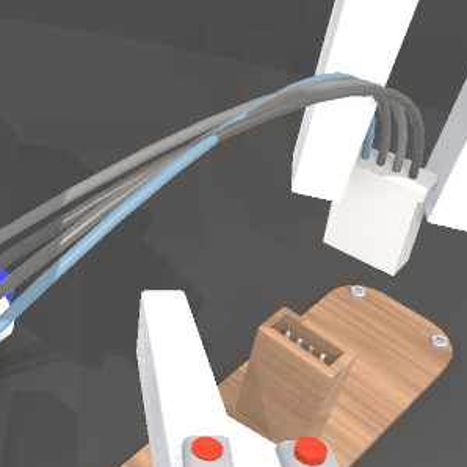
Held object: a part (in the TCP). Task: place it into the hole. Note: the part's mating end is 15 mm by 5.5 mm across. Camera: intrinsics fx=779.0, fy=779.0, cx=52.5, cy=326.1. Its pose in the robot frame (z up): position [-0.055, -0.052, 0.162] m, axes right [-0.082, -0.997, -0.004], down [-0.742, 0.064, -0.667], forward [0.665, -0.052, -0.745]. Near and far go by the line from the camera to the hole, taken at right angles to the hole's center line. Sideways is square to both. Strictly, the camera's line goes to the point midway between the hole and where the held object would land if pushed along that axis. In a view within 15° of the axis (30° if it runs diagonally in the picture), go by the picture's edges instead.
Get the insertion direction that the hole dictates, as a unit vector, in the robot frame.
[0.00, 0.00, -1.00]
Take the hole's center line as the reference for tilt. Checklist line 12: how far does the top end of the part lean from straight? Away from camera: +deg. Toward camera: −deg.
-3°
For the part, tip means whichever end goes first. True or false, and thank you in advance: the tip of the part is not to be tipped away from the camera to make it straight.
True
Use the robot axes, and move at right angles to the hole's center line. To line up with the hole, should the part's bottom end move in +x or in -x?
-x
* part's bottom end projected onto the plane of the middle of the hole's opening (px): (332, 332)
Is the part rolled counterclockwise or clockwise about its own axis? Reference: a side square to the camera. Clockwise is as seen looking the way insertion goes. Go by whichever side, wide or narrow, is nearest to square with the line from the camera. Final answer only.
clockwise
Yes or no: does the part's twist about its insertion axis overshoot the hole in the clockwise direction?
No
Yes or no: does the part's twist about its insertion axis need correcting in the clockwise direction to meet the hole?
Yes
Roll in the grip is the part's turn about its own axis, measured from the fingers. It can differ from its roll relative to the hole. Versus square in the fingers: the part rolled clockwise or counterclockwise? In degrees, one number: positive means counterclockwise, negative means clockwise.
-29
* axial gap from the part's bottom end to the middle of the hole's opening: 23.9 mm
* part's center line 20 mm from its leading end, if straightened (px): (397, 168)
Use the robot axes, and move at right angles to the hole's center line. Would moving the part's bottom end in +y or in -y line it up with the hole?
+y
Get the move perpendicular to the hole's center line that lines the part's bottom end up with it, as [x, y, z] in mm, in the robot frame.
[-1.5, 6.0, 0.0]
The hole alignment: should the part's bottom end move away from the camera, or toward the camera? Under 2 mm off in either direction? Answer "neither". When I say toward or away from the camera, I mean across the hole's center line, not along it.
toward
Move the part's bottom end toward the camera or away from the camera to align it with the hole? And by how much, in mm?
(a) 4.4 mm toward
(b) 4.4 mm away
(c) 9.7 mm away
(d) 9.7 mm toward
a
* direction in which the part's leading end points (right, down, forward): [0.10, 0.65, 0.75]
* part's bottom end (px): (364, 252)
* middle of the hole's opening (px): (307, 339)
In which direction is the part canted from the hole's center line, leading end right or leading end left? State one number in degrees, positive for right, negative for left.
4
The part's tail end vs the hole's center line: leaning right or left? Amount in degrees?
left, 4 degrees
